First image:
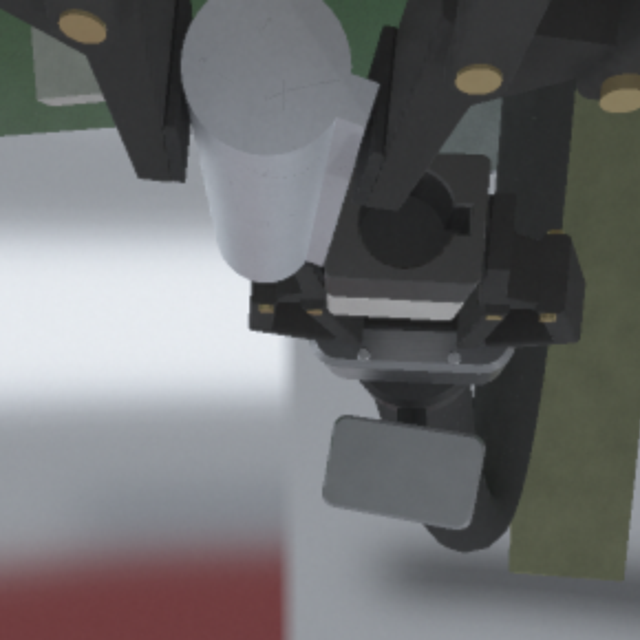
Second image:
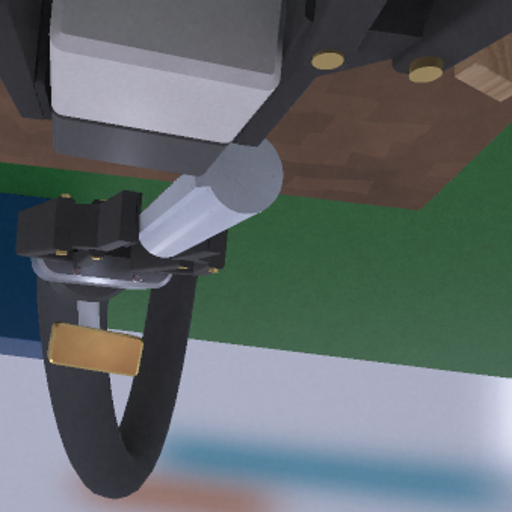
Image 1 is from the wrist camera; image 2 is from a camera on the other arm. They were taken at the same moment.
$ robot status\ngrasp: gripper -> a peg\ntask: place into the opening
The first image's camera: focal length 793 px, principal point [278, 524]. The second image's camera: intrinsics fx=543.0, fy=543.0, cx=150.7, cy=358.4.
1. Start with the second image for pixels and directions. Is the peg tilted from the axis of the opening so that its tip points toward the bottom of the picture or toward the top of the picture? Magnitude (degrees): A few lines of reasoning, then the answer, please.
Tip at [245, 172]
50 mm back along its center line: [184, 215]
If it were straight, that would be at [197, 217]
The difference has a component of 1.1 px toward the top of the picture
At about 2.83 px/mm, that's 1.1 / 2.83 = 0.4 mm
Its tail end leans asin(0.4 / 50) = 0° that way
Answer: 0°
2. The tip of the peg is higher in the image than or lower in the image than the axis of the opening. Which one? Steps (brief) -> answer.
Tip at [245, 172], opening at [136, 103]
Gap along the axis ≈ 10.4 mm
Pushed straight in, it lands at [260, 158]
Its miss has a component of 46.3 px toward the bottom of the picture
Scale that way ≈ 4.18 px/mm
Offset = 46.3 / 4.18 = 11.1 mm
Answer: lower
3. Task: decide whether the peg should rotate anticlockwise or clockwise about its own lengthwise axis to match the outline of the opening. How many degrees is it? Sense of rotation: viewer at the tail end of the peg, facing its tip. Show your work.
Across its tip, its midline runs from [240, 130] to [251, 213]
Matched to the opening, that would run from [249, 131] to [241, 213]
So it's rolled about 15° clockwise
Answer: 15° anticlockwise
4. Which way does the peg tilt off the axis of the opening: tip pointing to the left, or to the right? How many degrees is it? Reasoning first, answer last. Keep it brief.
Tip at [245, 172]
50 mm back along its center line: [184, 215]
If it were straight, that would be at [197, 217]
The difference has a component of 13.7 px to the left
At about 2.75 px/mm, that's 13.7 / 2.75 = 5.0 mm
Its tail end leans asin(5.0 / 50) = 6° that way, so its tip points to the right
Answer: 6° right
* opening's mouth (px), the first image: [406, 217]
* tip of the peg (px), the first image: [265, 232]
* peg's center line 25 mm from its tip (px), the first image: [265, 195]
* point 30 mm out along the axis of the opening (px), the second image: [122, 149]
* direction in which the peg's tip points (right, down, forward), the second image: [0.27, 0.03, -0.96]
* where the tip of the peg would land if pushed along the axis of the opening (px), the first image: [269, 245]
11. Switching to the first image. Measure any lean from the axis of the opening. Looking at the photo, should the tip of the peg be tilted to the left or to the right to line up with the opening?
To the right.
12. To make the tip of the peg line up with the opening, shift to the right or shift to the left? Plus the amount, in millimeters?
32.2 mm right
